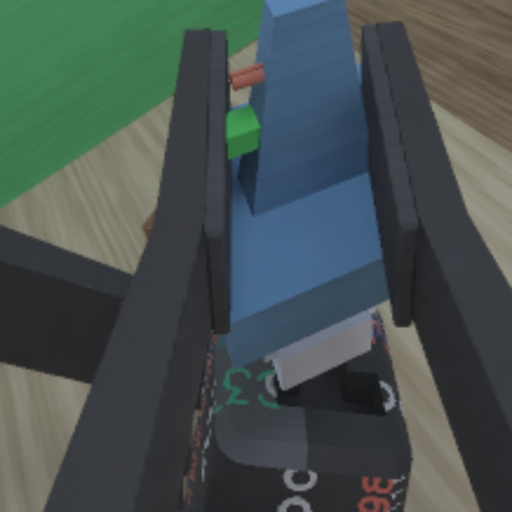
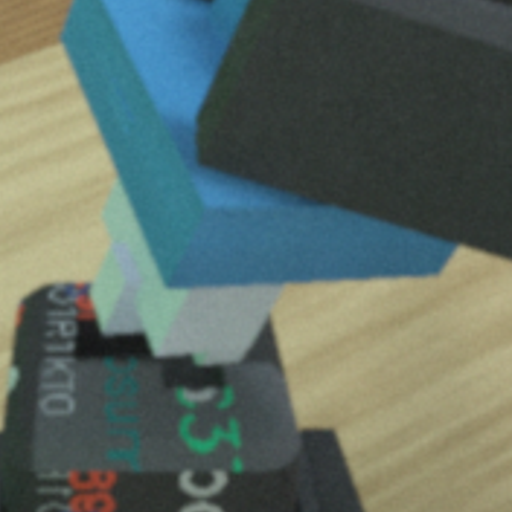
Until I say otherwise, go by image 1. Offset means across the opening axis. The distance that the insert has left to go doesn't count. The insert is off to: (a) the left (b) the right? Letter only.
a
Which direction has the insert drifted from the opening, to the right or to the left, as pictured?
It has drifted to the left.
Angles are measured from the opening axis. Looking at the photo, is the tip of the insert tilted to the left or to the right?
To the right.
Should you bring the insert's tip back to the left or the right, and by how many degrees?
The left, 5.7°
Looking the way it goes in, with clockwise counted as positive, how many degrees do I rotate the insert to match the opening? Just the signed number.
+19.6
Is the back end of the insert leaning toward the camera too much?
Yes
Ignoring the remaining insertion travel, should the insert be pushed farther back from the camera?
Yes.
